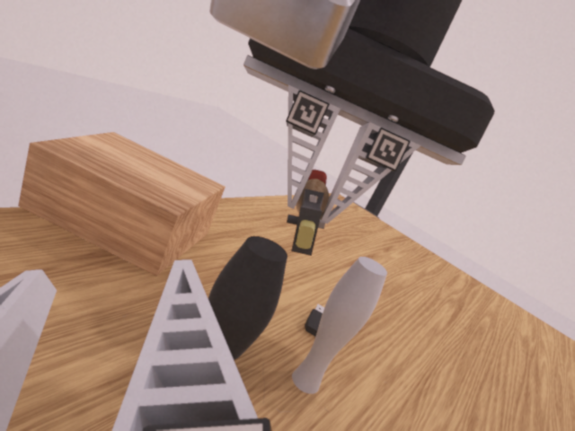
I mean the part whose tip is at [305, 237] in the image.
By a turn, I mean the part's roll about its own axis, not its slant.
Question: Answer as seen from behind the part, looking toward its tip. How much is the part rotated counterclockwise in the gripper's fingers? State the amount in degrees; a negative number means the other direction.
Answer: -12.7
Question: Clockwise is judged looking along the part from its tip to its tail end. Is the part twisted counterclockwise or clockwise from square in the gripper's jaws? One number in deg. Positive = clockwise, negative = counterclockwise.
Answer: -12.7
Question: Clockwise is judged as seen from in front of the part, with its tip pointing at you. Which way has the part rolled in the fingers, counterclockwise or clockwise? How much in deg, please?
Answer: Counterclockwise, 12.7°
